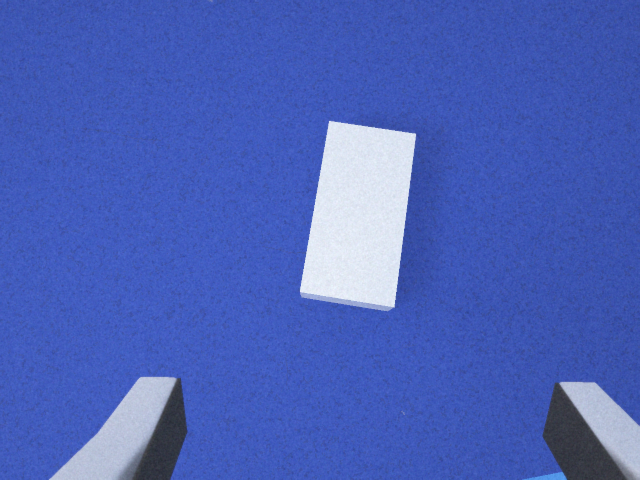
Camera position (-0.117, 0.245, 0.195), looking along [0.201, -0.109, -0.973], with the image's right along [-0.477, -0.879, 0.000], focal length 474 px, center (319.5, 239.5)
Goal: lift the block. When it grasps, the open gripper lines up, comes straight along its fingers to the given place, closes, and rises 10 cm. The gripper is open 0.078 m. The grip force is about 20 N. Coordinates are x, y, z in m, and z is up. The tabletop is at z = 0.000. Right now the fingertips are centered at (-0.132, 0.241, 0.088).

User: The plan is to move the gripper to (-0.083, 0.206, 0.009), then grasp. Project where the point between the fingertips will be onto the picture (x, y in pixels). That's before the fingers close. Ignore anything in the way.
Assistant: (363, 228)

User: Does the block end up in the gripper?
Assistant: Yes

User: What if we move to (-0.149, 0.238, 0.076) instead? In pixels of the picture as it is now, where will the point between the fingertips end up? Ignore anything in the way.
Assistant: (410, 461)
